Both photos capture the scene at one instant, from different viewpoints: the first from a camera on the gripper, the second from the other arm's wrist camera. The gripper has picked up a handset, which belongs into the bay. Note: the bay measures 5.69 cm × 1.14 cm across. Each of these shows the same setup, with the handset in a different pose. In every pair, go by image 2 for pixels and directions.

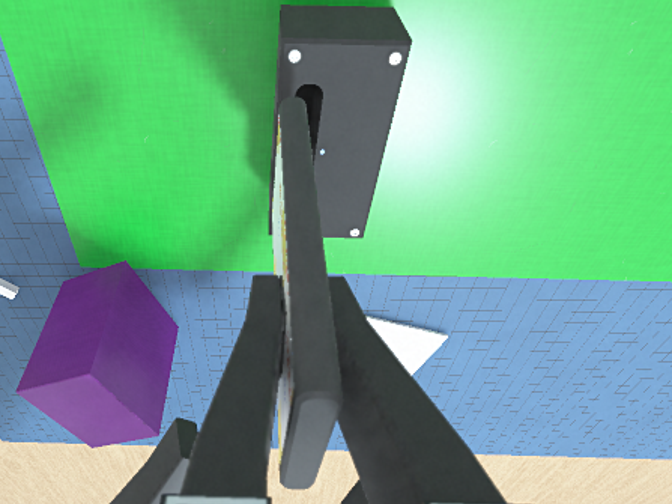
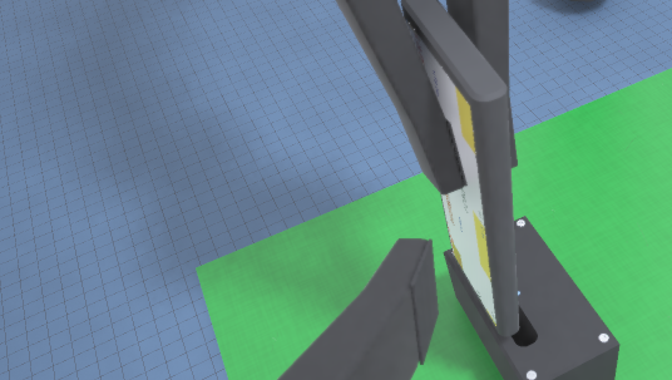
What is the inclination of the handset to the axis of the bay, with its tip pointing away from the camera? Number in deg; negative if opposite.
2
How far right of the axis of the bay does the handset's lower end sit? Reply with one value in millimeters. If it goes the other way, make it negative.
-7
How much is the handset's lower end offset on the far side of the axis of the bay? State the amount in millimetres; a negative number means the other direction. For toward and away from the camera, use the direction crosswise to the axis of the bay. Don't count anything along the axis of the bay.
-1
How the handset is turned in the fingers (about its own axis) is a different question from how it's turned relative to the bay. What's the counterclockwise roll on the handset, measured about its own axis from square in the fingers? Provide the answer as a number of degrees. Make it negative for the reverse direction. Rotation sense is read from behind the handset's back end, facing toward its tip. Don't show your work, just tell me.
0

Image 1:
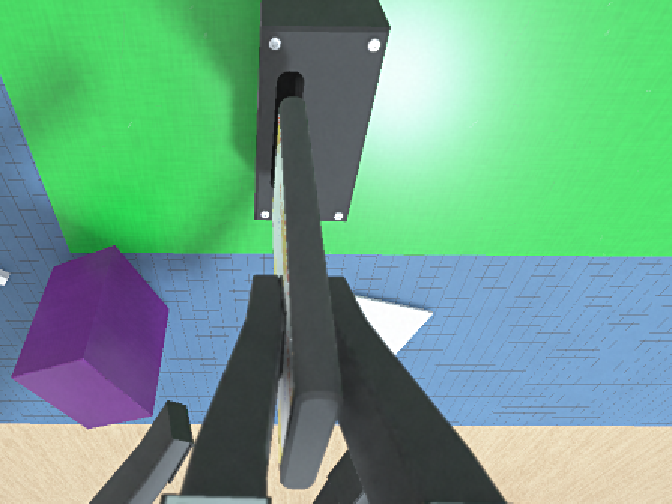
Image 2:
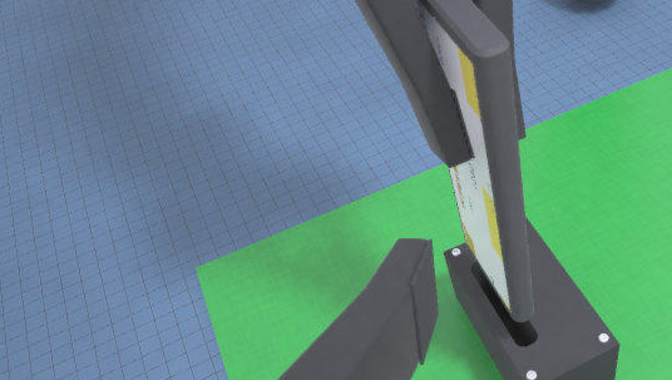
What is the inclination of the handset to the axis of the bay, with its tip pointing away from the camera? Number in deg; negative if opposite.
0
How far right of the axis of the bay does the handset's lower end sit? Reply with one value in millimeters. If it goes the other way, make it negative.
0
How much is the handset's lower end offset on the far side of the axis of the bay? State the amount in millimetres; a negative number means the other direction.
0
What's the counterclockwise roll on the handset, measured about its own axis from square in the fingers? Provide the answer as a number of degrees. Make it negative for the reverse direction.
0

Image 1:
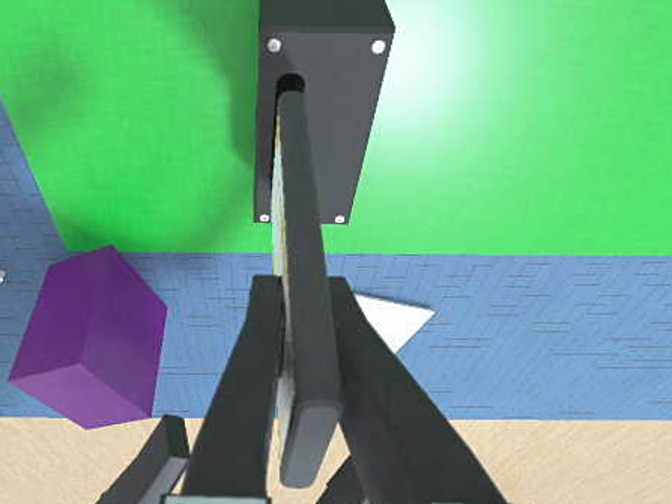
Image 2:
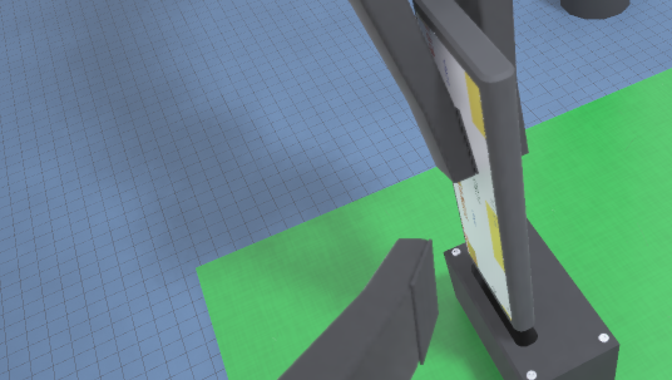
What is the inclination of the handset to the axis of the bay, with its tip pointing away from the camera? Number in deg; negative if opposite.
0
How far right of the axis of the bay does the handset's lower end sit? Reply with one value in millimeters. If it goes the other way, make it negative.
0
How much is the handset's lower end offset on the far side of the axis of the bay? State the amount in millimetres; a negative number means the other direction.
0
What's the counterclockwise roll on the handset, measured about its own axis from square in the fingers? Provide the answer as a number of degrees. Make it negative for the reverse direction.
0

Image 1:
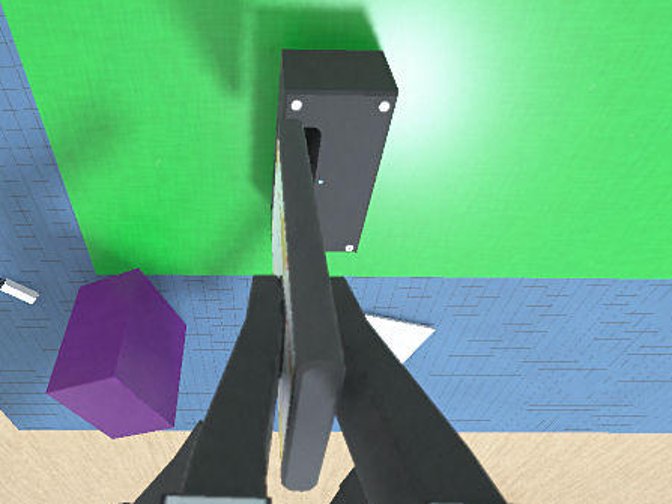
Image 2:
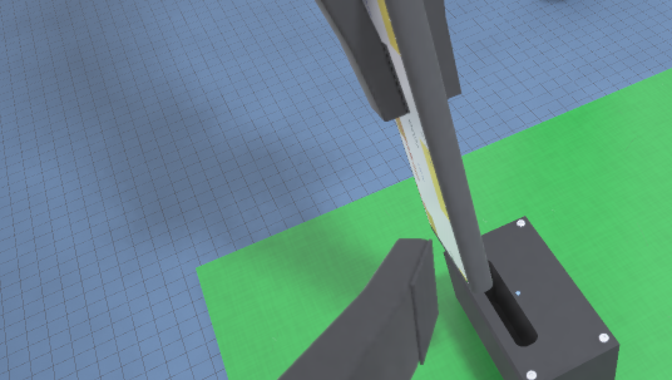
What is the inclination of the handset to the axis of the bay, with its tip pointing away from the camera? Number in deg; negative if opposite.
-7
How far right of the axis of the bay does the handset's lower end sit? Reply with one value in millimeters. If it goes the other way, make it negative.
-15
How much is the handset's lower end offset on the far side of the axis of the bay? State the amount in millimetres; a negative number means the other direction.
13
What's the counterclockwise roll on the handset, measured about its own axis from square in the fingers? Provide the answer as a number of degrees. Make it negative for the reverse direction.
0

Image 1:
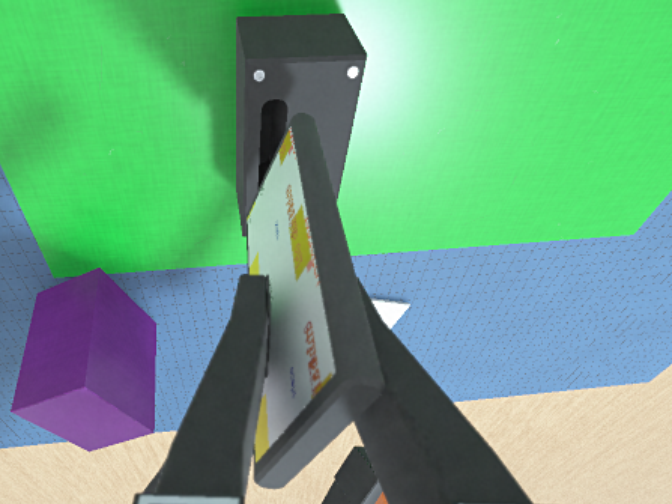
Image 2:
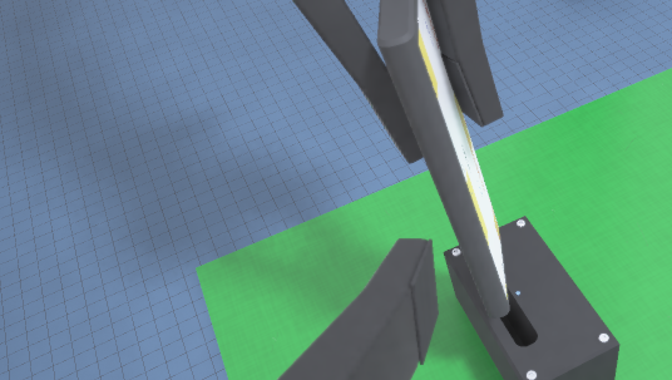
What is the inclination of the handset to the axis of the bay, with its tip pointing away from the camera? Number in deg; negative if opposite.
-4
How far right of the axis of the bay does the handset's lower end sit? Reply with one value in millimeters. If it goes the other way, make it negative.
-2
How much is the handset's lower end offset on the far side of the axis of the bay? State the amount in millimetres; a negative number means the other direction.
5
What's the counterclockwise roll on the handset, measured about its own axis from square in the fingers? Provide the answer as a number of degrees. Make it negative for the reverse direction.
-21

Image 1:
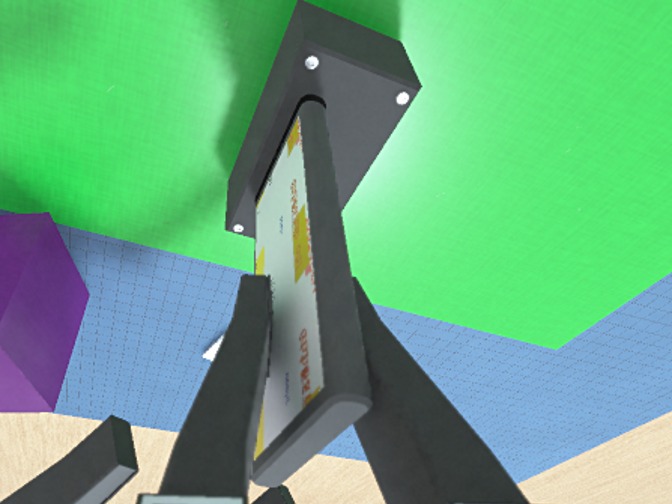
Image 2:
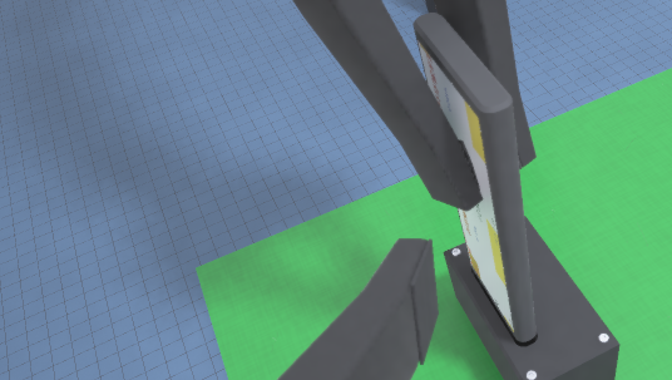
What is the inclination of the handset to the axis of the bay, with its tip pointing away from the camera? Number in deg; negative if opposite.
0
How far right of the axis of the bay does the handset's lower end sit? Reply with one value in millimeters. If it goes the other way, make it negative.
0
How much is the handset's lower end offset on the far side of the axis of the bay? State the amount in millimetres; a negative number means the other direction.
0
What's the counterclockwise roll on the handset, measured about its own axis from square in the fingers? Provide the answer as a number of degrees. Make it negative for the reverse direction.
-19
